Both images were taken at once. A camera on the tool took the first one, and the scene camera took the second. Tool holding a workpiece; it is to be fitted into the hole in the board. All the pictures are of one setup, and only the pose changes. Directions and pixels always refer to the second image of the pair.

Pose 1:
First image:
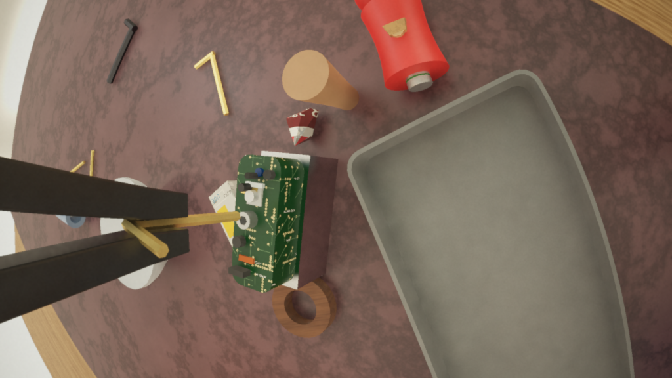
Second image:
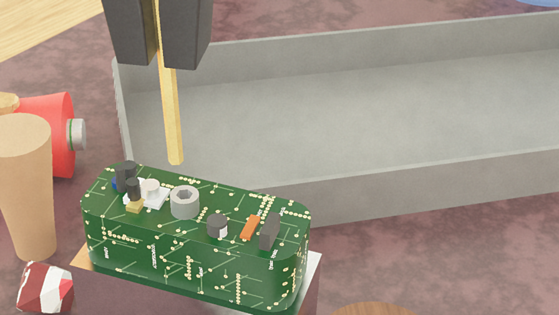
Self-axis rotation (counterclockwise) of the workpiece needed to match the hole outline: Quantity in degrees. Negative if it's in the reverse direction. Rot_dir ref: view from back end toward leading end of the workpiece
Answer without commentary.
10

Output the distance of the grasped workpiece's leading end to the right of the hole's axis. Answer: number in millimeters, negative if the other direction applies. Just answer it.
-2.0

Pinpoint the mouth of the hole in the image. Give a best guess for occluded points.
(184, 194)

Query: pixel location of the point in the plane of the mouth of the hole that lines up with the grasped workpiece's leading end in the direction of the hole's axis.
(177, 184)

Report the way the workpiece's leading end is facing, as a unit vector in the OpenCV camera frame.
[0.00, 0.79, 0.61]

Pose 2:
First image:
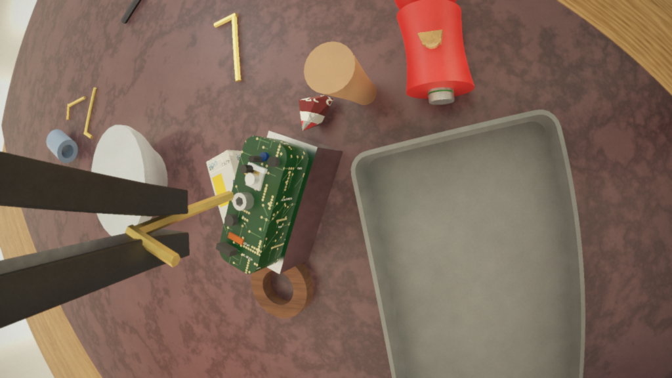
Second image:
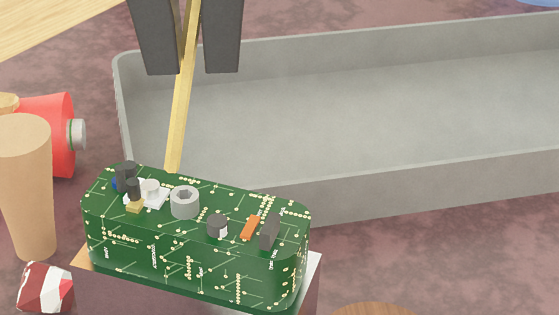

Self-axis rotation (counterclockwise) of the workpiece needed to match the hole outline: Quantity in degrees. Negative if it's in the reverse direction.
2

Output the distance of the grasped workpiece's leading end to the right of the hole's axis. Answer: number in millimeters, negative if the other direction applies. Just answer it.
-3.5

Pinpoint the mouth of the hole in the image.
(184, 194)

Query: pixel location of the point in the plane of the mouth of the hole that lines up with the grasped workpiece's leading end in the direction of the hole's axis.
(172, 191)

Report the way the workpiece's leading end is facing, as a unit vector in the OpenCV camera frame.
[-0.19, 0.82, 0.54]

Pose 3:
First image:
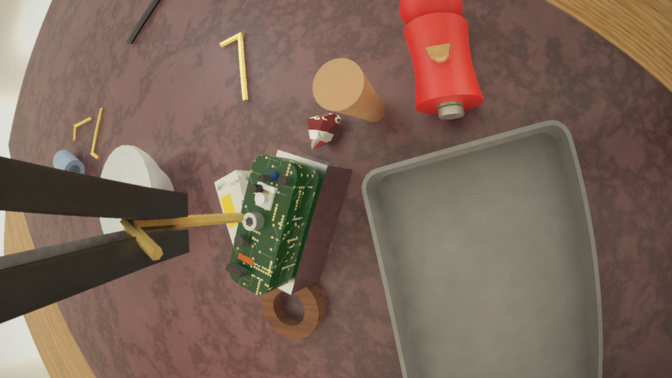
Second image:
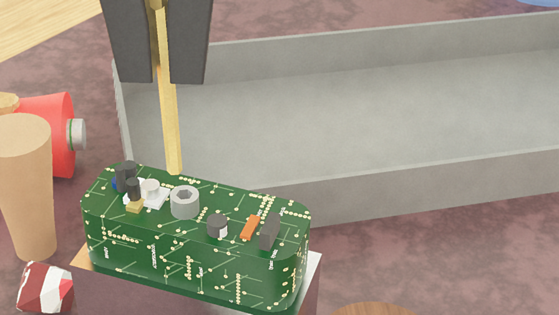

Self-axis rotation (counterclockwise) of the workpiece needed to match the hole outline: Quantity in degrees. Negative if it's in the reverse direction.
4

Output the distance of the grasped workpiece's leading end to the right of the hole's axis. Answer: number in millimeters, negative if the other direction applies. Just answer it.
-2.5

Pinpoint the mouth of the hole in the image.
(184, 194)

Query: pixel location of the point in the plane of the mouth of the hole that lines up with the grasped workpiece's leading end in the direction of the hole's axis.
(176, 191)

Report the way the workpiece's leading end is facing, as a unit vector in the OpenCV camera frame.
[-0.02, 0.75, 0.66]

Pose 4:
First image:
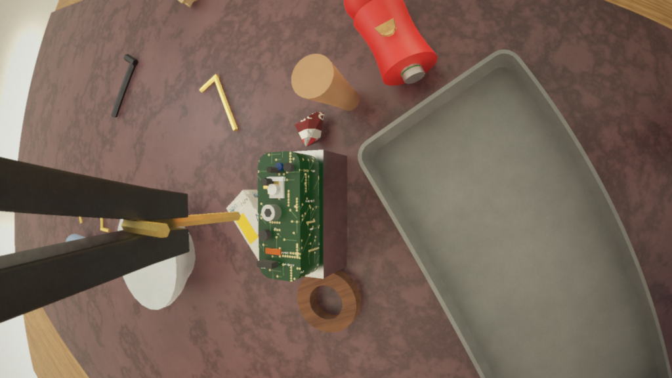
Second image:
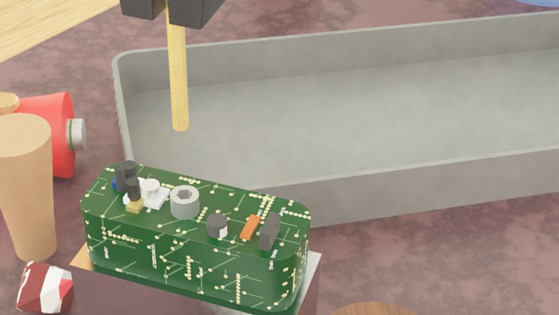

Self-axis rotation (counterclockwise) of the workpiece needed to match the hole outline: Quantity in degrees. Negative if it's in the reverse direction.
0

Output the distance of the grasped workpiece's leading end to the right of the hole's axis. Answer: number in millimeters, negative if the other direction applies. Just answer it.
0.0

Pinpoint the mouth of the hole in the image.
(184, 194)

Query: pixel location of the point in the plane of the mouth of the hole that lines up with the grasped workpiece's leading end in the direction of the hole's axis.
(184, 194)

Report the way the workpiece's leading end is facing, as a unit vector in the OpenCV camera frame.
[-0.04, 0.79, 0.62]
